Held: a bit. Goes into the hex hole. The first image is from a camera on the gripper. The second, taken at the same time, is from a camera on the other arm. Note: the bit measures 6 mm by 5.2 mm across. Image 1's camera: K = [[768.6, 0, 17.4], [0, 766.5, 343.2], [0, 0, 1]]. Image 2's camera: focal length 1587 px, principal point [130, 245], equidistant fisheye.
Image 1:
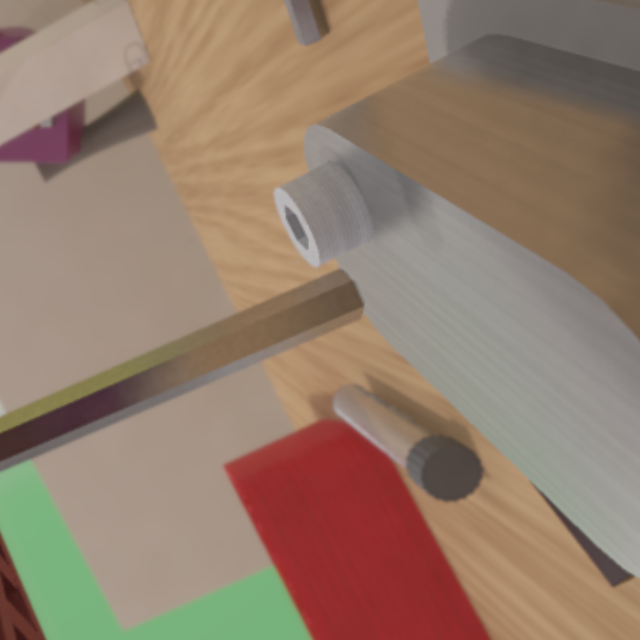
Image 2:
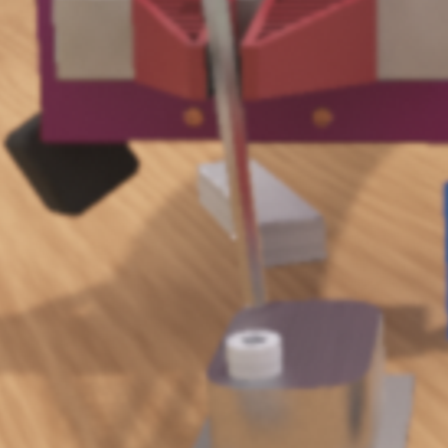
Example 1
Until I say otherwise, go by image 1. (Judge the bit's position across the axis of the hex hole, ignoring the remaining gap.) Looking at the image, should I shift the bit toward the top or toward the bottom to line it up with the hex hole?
Shift it toward the top of the image.
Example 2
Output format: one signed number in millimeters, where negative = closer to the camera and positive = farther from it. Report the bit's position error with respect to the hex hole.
-17.5
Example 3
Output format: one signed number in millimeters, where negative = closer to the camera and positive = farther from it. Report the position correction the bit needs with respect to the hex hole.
17.5
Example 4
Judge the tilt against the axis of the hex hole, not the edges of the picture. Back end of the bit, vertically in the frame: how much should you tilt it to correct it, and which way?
3°, down
